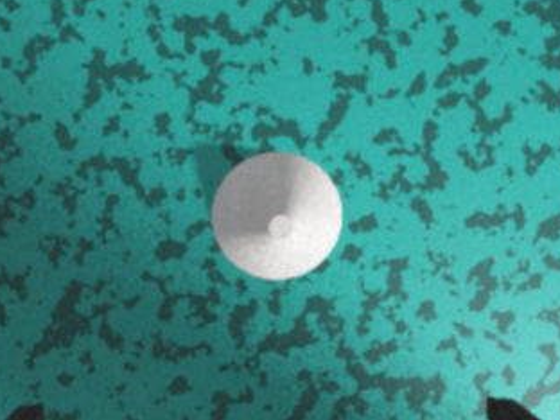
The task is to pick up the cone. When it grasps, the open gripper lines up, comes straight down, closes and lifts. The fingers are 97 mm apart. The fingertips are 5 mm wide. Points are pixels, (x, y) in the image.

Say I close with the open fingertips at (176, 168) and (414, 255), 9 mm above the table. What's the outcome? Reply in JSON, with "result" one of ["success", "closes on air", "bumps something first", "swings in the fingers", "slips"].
{"result": "slips"}
